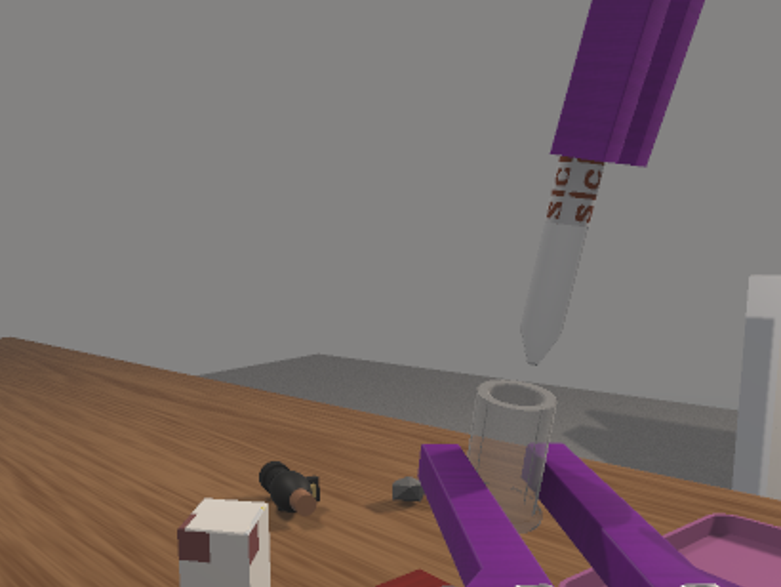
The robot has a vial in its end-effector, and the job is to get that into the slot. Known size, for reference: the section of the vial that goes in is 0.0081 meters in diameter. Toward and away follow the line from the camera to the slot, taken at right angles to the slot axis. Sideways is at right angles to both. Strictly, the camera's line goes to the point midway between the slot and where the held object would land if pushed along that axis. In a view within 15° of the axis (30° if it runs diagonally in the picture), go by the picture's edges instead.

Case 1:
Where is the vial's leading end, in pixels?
(532, 364)
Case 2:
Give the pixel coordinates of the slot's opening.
(516, 394)
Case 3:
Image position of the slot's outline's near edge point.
(514, 404)
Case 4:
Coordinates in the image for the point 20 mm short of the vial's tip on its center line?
(554, 271)
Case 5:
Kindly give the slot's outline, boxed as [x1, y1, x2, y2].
[489, 384, 544, 405]
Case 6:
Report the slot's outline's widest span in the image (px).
56
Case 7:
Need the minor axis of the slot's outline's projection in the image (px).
19
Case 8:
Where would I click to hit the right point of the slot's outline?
(544, 398)
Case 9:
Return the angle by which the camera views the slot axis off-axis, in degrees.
67.5
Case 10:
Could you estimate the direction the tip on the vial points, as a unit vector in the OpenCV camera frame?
[-0.11, 0.96, 0.26]
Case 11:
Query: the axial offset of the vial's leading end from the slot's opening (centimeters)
0.76
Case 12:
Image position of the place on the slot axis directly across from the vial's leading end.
(521, 362)
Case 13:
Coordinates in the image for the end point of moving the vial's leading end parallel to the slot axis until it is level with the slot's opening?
(526, 396)
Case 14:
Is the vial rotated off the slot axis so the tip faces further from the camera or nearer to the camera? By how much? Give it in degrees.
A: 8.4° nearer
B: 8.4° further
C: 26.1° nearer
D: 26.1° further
A
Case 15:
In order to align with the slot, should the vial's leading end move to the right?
No
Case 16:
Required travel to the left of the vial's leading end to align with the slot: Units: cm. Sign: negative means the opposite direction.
0.21
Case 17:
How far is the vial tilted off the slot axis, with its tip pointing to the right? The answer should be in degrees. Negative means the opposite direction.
-3.3
